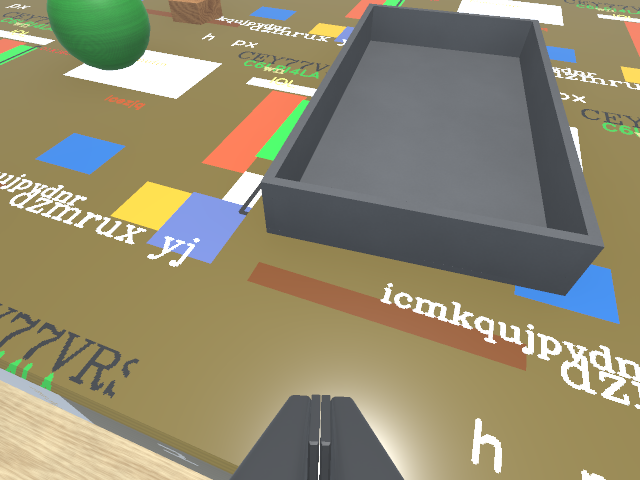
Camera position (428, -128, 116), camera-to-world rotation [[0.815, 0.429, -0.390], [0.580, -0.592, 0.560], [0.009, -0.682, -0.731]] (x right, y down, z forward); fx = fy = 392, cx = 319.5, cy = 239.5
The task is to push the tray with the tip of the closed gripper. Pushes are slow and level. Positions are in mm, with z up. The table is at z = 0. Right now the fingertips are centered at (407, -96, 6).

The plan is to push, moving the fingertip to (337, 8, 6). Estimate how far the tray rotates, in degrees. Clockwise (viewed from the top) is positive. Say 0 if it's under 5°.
14

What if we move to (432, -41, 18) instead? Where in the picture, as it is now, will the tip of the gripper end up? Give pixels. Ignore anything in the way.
(496, 296)

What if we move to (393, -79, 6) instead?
(317, 339)

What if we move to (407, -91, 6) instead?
(330, 400)
